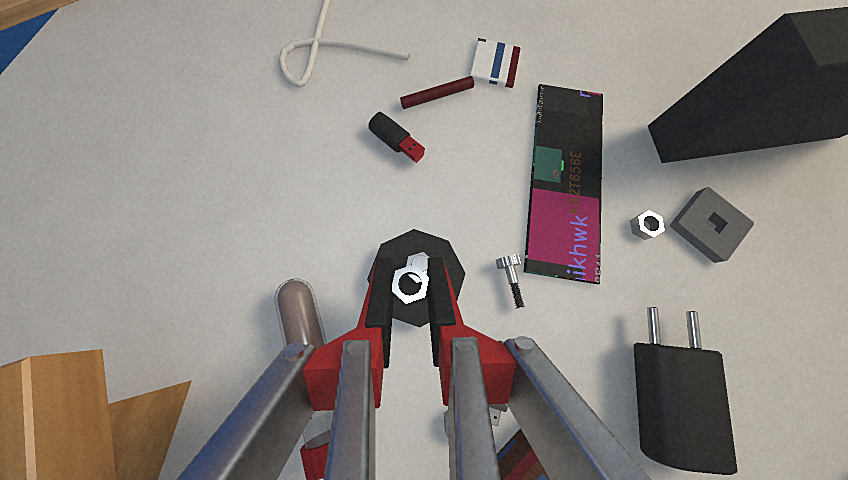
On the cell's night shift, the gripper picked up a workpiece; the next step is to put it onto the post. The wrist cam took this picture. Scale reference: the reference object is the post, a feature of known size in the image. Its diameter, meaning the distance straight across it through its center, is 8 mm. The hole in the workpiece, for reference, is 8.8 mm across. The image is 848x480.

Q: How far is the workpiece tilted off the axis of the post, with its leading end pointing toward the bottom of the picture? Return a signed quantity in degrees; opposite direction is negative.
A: 0

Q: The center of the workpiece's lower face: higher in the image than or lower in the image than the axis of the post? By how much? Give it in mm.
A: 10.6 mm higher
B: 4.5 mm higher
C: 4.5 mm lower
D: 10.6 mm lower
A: D

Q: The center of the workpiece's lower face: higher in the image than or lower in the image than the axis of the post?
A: Lower

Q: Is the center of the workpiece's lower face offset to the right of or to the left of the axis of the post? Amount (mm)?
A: Left, 4.0 mm

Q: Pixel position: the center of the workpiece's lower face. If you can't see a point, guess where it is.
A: [410, 285]

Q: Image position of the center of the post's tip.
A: [420, 263]

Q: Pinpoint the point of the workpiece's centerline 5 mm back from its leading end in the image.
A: [410, 284]

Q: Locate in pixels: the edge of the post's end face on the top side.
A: [420, 254]

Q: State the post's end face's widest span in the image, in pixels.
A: 18 px

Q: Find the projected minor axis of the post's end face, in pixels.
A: 17 px

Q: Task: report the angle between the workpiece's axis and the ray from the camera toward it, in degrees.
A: 6 degrees

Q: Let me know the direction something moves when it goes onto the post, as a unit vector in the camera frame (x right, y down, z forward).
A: [-0.03, 0.24, 0.97]

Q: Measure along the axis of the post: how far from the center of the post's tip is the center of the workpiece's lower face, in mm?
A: Hard to tell when looking along the axis: about 2 to 16 mm. A look from the side would help.

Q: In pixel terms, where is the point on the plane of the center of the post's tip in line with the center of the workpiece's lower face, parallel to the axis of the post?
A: [411, 288]

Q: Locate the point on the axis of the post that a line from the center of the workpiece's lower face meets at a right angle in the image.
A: [421, 259]
